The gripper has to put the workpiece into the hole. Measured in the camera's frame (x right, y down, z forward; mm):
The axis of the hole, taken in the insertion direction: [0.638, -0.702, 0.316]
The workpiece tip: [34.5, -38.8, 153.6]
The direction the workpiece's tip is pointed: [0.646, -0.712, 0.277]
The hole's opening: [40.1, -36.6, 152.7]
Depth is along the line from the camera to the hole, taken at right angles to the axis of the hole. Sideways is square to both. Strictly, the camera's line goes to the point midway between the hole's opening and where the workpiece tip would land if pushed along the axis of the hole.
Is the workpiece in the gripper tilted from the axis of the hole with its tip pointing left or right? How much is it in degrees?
0°
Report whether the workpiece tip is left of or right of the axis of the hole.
Left
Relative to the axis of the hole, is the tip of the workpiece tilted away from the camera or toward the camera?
Toward
